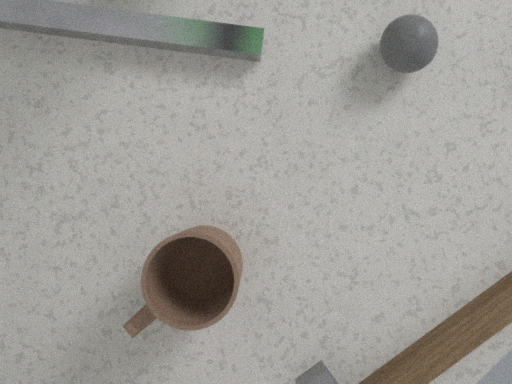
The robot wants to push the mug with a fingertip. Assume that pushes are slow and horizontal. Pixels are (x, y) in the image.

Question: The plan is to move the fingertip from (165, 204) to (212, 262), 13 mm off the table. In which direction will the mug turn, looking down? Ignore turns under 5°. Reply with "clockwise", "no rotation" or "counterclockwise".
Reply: clockwise
